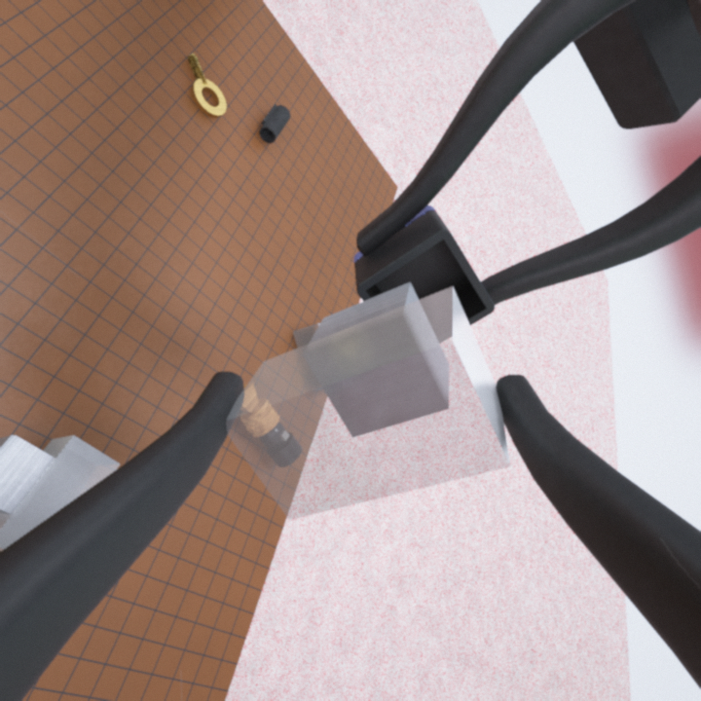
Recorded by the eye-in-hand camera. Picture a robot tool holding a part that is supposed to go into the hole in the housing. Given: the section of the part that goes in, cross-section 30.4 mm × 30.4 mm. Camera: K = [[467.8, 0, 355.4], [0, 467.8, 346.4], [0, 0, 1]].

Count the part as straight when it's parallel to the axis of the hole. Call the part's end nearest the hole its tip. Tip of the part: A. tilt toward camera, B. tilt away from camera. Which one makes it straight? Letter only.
A
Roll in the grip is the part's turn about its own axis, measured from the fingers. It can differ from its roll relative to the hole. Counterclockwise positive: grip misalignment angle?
+27°
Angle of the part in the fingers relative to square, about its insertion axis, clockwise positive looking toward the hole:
-27°
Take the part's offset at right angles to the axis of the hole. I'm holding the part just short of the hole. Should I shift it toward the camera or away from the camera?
I should shift it toward the camera.
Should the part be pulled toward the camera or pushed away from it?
pulled
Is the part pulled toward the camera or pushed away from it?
pushed
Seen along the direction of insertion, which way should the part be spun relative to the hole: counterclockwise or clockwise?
It should be spun counterclockwise.
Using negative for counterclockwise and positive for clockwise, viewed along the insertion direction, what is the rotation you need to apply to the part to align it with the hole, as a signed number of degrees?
-8°
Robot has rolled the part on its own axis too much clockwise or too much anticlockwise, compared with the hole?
clockwise
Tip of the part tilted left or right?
Right
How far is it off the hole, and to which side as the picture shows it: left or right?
16 mm to the left
